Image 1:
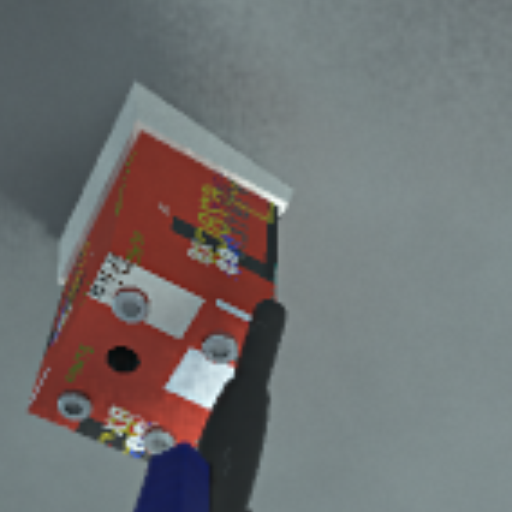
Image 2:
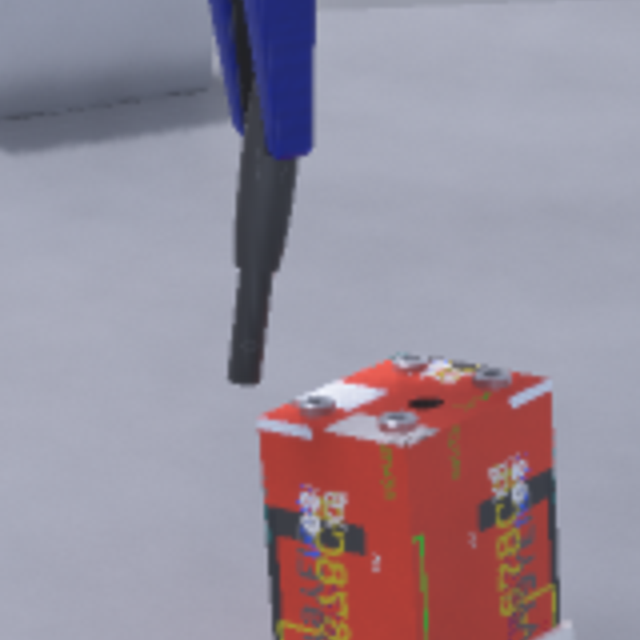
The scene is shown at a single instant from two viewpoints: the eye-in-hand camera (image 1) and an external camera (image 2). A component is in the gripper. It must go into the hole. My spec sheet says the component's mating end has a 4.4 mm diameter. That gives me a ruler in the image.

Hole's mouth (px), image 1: (122, 360)
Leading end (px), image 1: (270, 312)
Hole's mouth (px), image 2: (425, 403)
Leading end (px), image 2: (243, 381)
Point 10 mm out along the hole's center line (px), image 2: (422, 330)
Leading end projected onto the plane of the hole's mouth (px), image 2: (247, 439)
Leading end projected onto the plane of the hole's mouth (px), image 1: (272, 278)
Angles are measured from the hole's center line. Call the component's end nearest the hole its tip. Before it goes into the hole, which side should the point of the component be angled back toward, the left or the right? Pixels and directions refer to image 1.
It should be angled back toward the left.
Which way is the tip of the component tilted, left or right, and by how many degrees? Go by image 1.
Right, 9 degrees
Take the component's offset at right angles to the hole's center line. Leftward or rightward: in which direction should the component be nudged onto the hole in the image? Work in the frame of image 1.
Leftward
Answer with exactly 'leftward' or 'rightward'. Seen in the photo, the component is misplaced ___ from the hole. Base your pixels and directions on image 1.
rightward
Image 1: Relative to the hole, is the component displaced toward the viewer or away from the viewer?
Toward the viewer
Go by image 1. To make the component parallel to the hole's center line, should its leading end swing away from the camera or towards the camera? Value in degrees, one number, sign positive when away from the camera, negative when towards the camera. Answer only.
+7
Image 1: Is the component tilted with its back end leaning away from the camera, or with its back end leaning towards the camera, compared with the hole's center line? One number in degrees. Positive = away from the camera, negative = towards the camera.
+7
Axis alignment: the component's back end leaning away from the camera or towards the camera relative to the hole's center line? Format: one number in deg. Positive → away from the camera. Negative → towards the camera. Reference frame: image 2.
+3
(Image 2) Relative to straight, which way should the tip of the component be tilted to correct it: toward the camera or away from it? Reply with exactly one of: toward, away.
away
